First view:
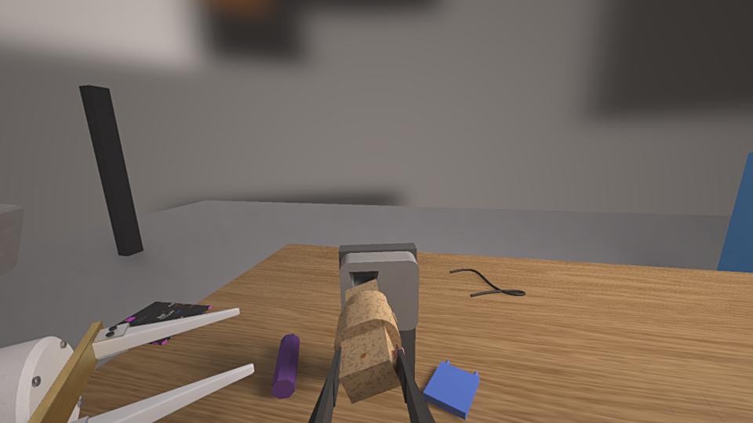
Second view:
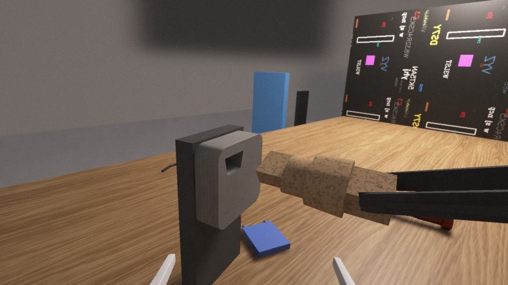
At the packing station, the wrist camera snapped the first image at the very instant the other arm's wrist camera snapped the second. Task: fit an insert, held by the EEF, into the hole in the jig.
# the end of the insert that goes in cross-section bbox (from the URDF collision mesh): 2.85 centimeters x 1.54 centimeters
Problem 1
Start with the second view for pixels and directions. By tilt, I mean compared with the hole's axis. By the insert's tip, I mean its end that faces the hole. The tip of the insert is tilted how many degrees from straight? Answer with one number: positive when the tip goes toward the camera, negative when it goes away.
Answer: +2°
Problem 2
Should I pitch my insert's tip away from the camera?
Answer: Yes.
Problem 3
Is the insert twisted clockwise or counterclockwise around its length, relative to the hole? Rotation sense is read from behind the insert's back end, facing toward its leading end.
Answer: Counterclockwise
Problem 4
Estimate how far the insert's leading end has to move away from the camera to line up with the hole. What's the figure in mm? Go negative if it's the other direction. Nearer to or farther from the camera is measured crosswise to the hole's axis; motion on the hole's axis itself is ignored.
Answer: 1
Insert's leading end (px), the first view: (364, 291)
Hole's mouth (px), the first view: (364, 279)
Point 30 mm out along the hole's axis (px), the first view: (364, 294)
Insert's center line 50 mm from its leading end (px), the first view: (366, 328)
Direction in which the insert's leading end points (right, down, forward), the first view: [-0.08, -0.25, 0.97]
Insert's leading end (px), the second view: (263, 167)
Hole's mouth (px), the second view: (234, 163)
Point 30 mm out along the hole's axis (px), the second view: (264, 170)
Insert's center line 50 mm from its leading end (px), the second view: (323, 182)
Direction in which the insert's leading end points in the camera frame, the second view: [-0.89, -0.19, 0.42]
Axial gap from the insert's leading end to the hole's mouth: 29 mm
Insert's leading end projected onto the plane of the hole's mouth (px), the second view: (234, 160)
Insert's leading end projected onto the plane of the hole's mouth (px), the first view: (363, 276)
